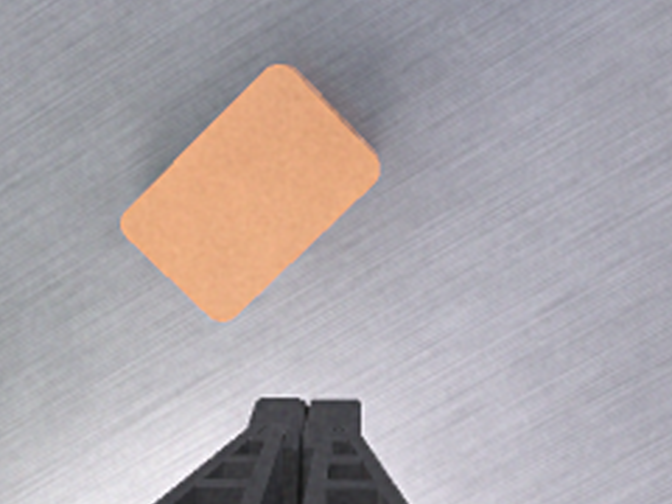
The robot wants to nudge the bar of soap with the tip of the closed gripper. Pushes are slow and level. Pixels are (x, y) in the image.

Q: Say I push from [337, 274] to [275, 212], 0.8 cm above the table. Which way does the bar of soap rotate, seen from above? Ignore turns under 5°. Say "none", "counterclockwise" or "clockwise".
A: none
